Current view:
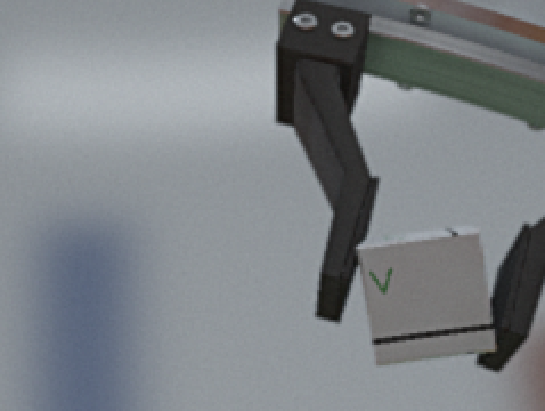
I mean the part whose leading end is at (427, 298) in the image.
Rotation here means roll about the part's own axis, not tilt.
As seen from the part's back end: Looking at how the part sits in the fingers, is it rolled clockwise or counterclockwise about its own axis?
clockwise
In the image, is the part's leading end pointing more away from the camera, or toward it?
toward
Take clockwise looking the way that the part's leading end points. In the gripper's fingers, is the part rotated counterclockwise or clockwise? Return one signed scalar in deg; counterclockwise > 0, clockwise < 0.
-25
